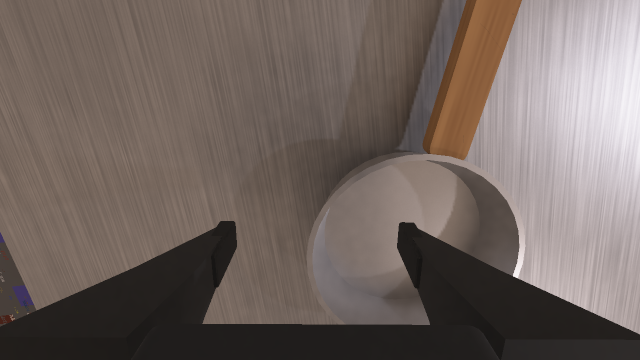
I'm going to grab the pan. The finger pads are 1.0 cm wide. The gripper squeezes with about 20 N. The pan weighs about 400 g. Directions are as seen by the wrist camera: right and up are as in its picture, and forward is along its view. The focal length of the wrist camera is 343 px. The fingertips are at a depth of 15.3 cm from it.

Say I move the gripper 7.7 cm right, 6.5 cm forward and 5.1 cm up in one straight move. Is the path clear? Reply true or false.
false
